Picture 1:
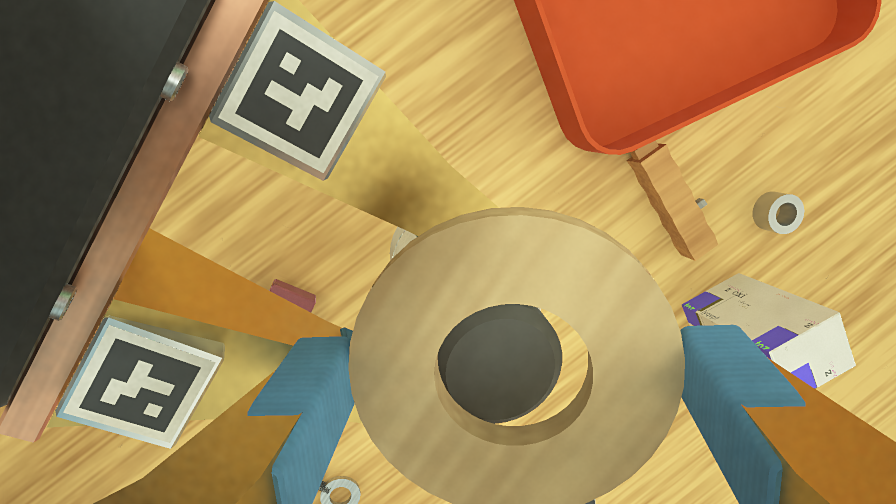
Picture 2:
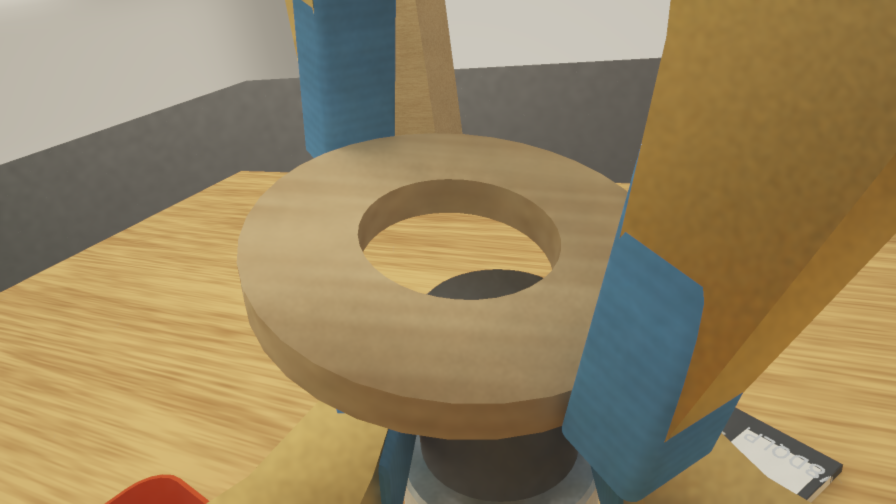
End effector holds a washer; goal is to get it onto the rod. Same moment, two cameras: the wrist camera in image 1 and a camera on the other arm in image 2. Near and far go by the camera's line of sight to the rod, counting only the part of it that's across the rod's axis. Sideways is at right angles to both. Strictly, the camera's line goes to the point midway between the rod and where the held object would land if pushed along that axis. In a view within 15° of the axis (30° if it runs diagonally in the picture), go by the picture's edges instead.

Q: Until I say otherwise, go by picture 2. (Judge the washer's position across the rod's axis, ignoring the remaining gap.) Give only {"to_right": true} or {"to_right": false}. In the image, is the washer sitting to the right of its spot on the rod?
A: {"to_right": false}
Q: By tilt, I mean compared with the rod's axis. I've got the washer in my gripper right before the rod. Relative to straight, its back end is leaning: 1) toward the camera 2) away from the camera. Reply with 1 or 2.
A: 1
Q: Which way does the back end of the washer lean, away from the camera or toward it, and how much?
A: Toward the camera, 11.1 degrees.
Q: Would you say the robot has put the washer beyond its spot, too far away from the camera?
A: No
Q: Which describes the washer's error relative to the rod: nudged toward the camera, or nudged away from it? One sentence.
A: It's nudged toward the camera.
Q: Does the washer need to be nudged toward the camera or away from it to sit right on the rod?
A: Away from it
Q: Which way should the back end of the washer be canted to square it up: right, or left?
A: It should be canted left.
